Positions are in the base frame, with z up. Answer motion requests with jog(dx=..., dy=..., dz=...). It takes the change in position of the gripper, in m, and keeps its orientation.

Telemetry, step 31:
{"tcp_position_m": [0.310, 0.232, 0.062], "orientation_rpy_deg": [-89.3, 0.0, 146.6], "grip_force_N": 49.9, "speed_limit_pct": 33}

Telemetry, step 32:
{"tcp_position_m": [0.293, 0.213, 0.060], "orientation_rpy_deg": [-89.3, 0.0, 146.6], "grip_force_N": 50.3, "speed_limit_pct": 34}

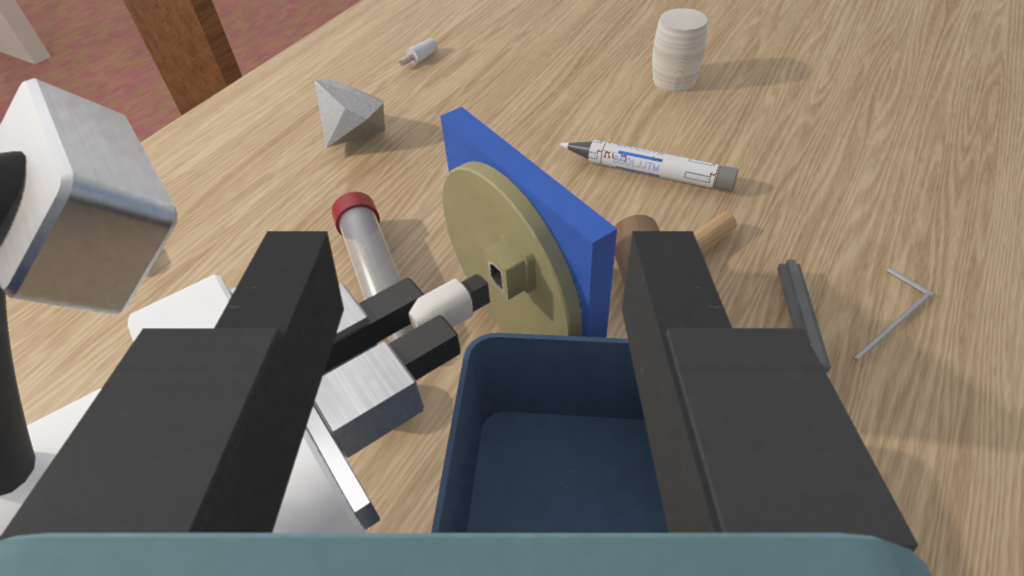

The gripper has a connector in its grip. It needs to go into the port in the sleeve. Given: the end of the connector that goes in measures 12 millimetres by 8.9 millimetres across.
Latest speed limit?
34%

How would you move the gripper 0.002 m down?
jog(dx=0.000, dy=0.000, dz=-0.002)

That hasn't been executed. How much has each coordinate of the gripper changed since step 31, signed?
[-0.017, -0.019, -0.002]
